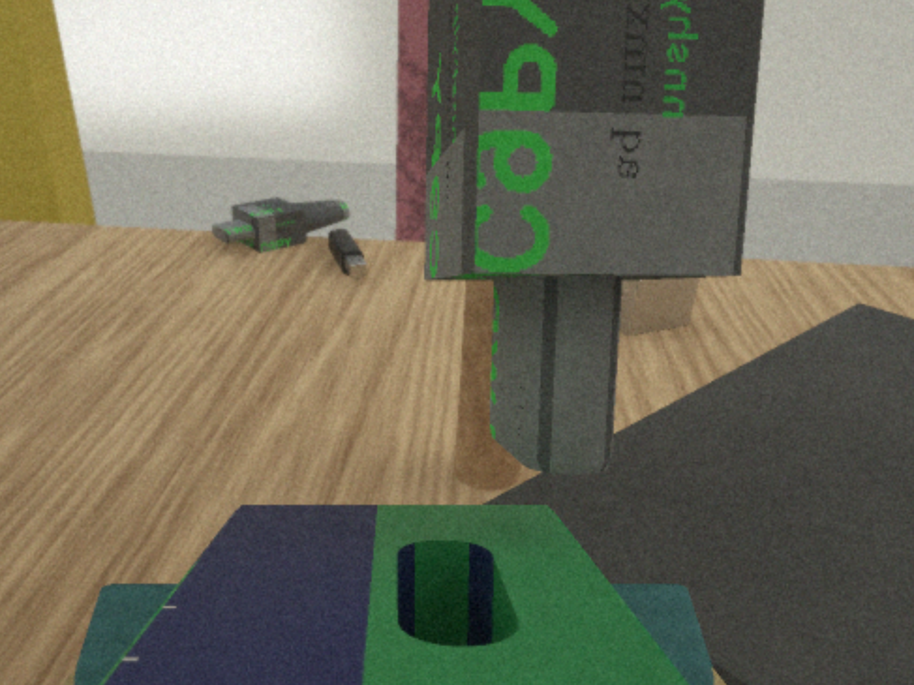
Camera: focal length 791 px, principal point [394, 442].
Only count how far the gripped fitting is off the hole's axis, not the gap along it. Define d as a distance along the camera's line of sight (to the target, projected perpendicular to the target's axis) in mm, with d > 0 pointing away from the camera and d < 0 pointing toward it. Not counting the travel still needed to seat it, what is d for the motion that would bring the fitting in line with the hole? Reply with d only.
-17.3
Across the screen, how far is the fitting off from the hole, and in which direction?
6.7 mm to the right
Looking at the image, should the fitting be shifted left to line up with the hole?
Yes
